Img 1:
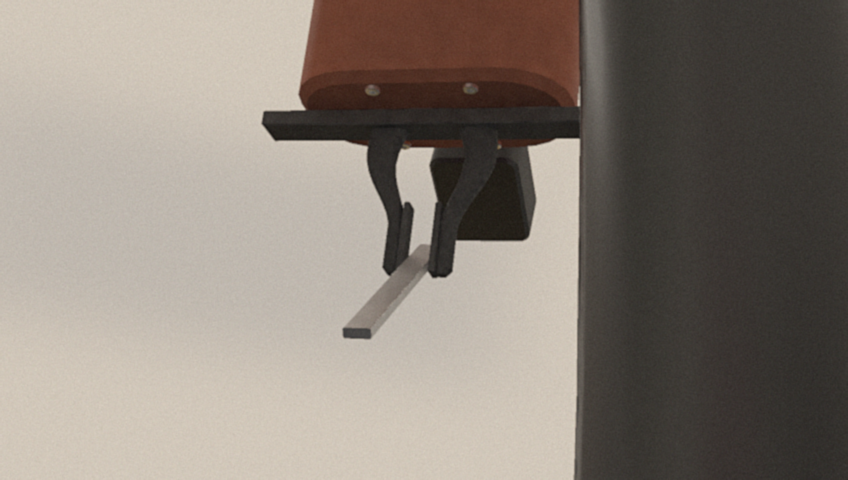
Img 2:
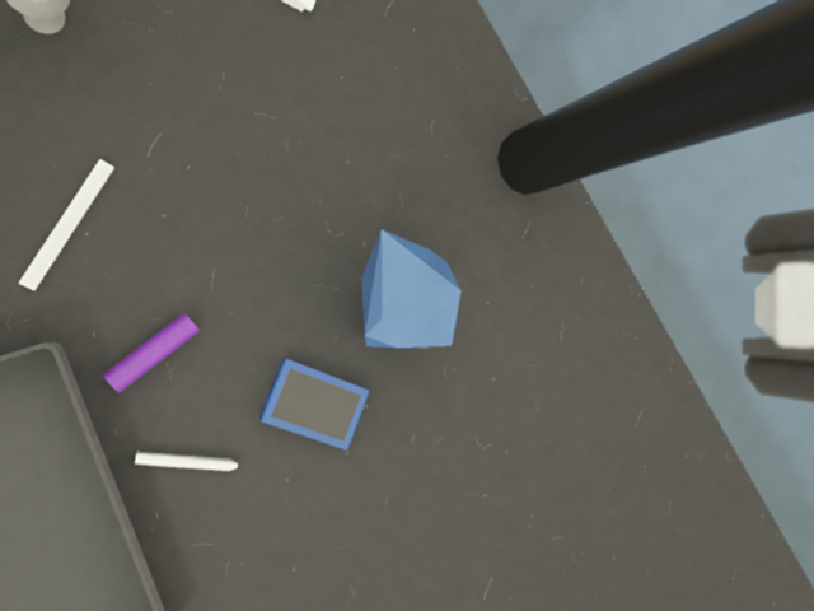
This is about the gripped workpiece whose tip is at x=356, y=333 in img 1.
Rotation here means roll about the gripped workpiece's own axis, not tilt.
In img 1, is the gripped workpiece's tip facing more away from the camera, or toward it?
toward
